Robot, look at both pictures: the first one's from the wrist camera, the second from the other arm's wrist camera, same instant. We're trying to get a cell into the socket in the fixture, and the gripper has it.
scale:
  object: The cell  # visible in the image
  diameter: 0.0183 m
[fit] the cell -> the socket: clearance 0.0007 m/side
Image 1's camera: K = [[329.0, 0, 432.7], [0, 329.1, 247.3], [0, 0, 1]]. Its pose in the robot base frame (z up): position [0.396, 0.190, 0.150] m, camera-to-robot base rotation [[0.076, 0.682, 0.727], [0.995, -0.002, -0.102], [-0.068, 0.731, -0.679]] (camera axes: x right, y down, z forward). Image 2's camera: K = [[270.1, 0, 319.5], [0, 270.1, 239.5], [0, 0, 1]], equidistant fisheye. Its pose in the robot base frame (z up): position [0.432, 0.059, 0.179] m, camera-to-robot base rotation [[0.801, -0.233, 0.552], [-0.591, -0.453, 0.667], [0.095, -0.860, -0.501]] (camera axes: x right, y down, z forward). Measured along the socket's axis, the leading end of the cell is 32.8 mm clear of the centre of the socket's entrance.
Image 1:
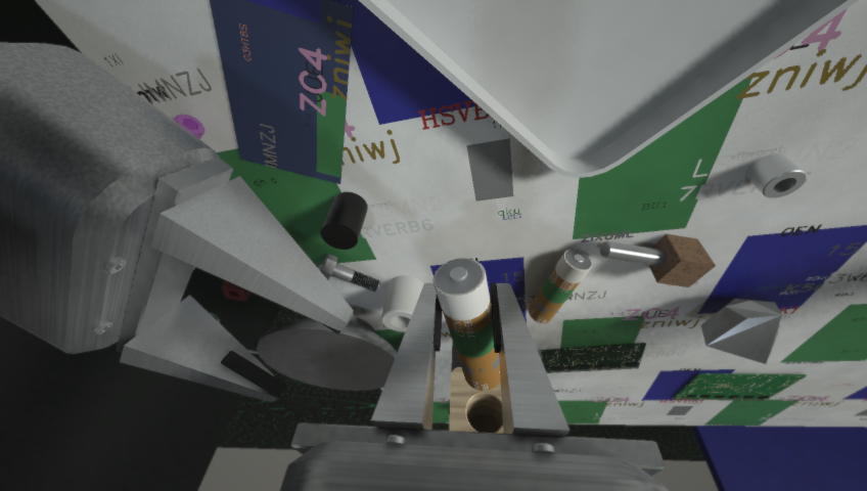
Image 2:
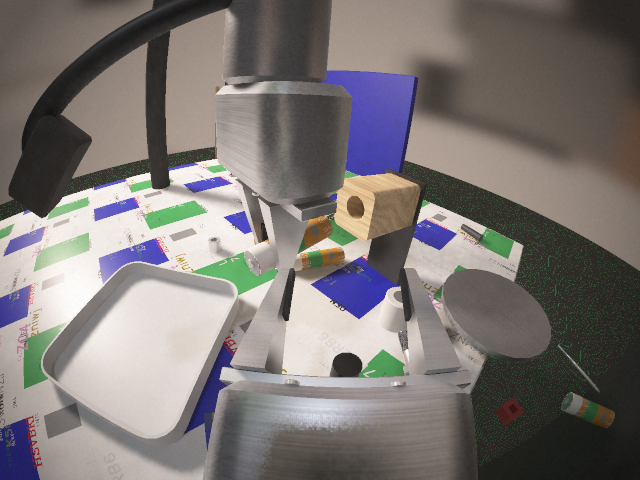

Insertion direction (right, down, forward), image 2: [0.80, -0.23, 0.55]
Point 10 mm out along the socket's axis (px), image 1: (486, 406)
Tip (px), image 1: (483, 372)
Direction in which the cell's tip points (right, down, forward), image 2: [0.70, -0.39, 0.60]
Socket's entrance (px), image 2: (355, 208)
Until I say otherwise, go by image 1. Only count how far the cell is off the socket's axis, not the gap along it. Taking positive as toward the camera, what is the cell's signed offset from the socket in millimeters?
-7.6 mm
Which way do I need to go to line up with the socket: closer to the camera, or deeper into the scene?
Closer to the camera.
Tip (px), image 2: (324, 225)
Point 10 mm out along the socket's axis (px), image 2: (346, 210)
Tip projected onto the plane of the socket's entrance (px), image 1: (481, 396)
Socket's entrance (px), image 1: (485, 412)
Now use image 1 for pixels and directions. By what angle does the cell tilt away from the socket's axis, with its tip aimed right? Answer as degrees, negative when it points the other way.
10.0
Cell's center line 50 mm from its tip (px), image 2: (270, 253)
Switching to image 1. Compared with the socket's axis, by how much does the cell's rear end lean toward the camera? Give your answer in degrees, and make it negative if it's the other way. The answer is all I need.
-4.8
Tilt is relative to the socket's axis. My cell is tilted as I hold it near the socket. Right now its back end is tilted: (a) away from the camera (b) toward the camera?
a
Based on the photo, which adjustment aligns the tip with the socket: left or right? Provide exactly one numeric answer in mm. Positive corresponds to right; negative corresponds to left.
3.0
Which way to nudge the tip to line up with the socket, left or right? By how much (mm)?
Right, 3.0 mm
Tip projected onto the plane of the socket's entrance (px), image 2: (355, 217)
